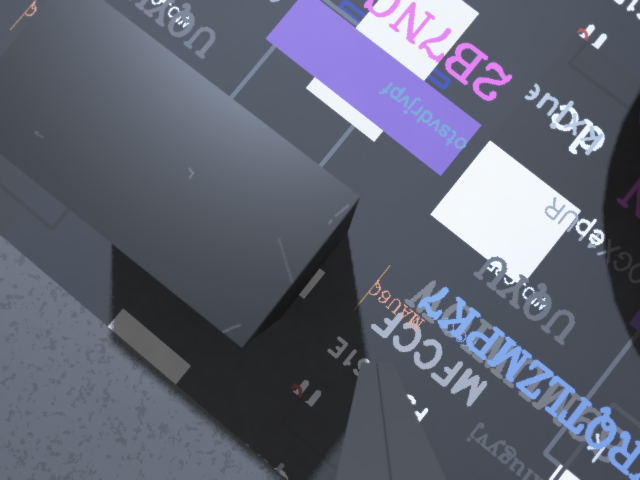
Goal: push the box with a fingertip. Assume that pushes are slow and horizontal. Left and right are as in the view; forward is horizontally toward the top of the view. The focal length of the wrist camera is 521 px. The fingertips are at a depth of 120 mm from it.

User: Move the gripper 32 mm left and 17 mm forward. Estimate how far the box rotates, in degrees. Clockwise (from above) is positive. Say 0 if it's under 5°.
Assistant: 7
